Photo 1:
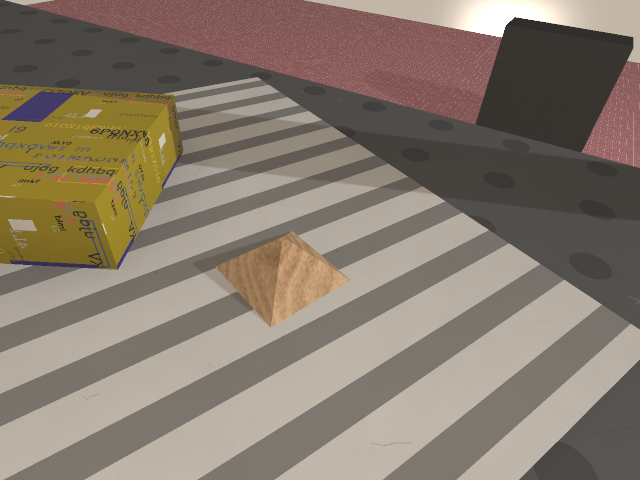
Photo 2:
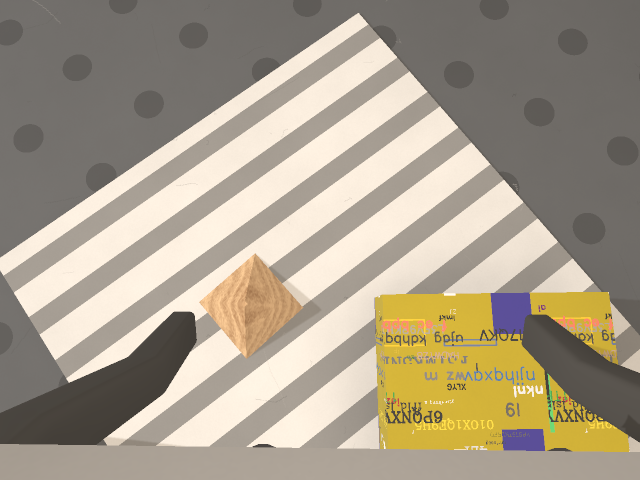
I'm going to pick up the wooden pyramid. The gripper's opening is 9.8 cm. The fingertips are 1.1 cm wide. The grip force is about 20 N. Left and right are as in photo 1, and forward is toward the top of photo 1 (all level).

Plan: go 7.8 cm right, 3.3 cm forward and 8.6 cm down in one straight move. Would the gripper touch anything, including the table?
No
